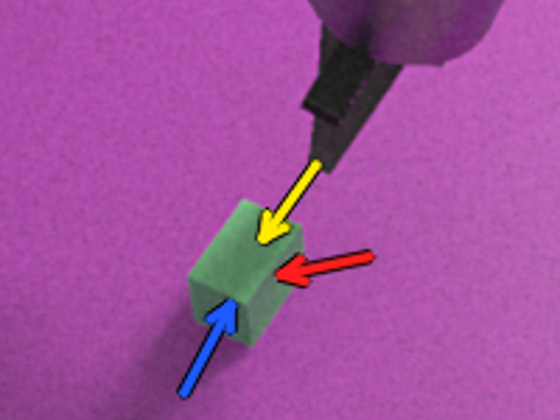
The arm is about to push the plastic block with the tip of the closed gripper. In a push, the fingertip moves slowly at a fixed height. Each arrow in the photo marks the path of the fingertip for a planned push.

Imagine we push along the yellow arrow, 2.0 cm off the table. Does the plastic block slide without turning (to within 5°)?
Yes.
